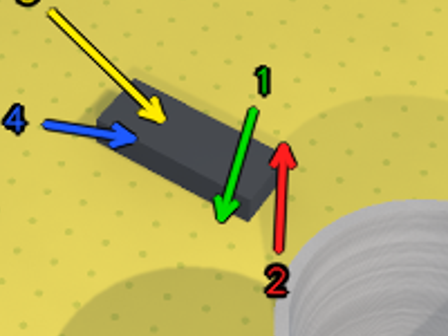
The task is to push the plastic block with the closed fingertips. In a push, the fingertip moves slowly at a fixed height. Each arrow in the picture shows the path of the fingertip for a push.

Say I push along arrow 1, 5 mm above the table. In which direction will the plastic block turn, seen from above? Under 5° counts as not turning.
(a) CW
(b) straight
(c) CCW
a
